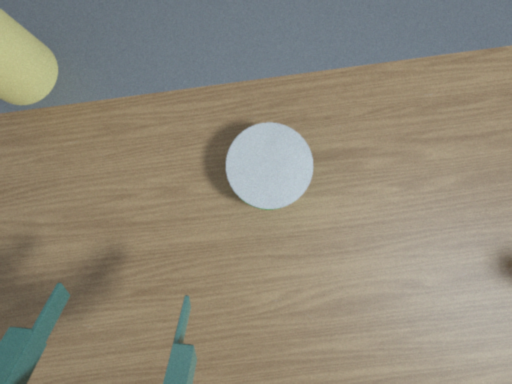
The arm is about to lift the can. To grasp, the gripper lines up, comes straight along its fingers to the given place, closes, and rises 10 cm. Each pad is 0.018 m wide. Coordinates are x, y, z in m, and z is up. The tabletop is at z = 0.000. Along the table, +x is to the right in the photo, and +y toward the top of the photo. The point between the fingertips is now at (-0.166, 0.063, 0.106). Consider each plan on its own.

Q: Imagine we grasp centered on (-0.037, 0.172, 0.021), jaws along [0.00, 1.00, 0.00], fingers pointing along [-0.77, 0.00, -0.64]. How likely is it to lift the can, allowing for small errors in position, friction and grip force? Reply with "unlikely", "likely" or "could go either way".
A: could go either way

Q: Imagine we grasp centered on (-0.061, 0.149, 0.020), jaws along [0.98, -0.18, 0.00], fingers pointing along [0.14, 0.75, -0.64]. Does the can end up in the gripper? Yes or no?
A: Yes
